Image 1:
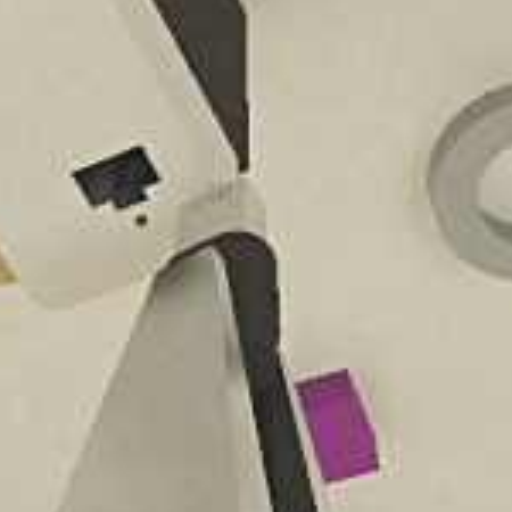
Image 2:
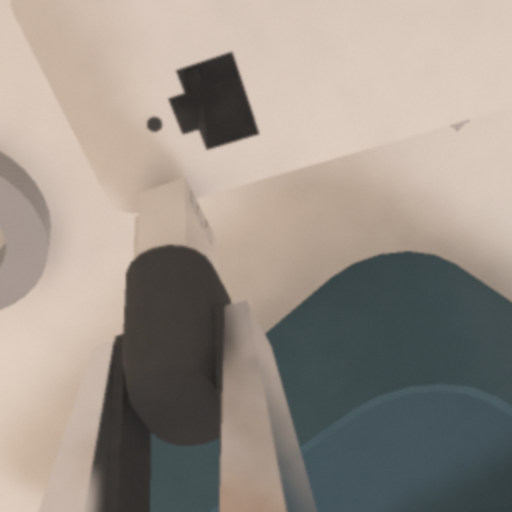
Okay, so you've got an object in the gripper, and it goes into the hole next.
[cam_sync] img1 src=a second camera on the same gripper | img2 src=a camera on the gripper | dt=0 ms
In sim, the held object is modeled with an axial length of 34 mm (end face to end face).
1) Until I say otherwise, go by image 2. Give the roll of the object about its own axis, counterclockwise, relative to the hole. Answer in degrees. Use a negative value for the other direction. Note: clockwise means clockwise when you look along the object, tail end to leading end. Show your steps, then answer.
Across its leading end, its midline runs from (149, 225) to (208, 205)
Matched to the hole, that would run from (149, 224) to (209, 207)
So it's rolled about 4° counterclockwise
So: 4
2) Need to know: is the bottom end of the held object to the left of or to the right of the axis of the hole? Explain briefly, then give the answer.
Leading end at (179, 215), hole at (218, 103)
Gap along the axis ≈ 2.3 mm
Pushed straight in, it lands at (178, 205)
Its miss has a component of 43.2 px left
Scale that way ≈ 7.56 px/mm
Offset = 43.2 / 7.56 = 5.7 mm
So: Left
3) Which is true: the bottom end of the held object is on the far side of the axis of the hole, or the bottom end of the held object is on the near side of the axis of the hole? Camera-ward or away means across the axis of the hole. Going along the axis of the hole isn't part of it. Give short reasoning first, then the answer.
Image 2: leading end at (179, 215), hole at (218, 103)
Image 1: leading end at (222, 205), hole at (116, 177)
Let g be the gap along the axis, d the offset away from image 2's camera, and s the offset to the right in image 2
s ≈ -5.7 mm
In image 2 it looks 14.3 mm out along the axis: 0.53 g + 0.85 d + 0.04 s = 14.3
In image 1 it looks 1.2 mm out along the axis: 0.57 g - 0.29 d - 0.77 s = 1.2
Solving: g = 2.4 mm, d = 15.6 mm
So: Far side
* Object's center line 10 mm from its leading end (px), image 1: (220, 246)
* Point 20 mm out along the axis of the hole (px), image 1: (98, 261)
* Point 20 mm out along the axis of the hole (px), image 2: (225, 202)
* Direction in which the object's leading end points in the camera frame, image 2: [0.01, -0.76, 0.65]
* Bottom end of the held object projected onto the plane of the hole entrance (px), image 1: (222, 196)
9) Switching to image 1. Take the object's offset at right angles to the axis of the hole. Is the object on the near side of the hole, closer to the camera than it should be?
No
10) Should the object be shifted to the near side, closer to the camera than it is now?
Yes
